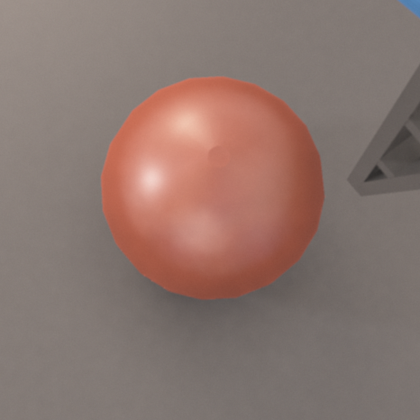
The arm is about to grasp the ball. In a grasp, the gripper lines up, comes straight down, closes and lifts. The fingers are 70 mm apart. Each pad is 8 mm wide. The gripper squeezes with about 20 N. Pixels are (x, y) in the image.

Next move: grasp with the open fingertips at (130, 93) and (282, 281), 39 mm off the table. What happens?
It's held firmly, and lifts cleanly.
